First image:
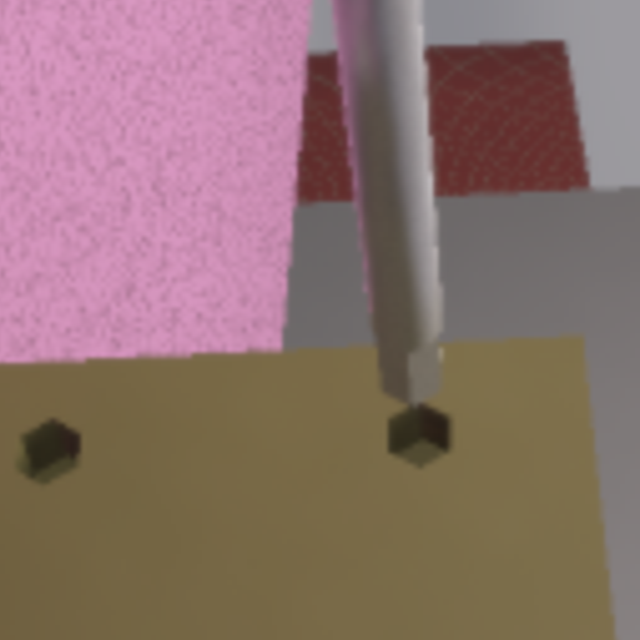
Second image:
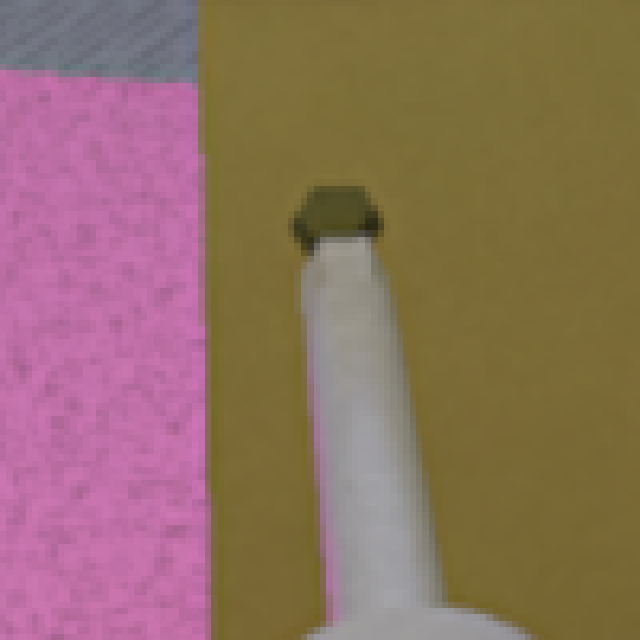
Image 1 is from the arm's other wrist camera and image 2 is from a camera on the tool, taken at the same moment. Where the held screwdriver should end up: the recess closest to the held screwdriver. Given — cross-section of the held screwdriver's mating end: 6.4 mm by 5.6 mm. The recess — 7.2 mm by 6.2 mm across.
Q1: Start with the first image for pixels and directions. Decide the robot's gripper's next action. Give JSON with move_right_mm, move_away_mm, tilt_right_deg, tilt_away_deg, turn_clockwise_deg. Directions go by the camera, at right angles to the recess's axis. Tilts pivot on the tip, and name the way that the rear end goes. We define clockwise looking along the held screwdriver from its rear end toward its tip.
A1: {"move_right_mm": 0.3, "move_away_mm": 0.0, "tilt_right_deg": 0, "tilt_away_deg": 0, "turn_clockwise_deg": 0}

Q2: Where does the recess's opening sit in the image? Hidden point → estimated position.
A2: (419, 434)

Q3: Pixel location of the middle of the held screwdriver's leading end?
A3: (411, 378)

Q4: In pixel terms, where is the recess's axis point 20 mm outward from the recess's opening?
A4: (409, 324)

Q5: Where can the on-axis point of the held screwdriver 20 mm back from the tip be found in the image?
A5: (400, 257)

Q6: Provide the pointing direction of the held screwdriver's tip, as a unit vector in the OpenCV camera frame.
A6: [0.05, 0.70, 0.71]

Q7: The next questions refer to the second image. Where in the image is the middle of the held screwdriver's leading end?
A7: (343, 275)

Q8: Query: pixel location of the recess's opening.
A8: (337, 226)

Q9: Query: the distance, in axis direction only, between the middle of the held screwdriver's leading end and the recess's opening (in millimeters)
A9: 10.6

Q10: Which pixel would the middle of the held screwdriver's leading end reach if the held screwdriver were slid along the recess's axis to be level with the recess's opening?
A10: (337, 230)

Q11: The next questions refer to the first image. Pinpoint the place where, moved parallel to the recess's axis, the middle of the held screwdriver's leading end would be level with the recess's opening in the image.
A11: (417, 434)
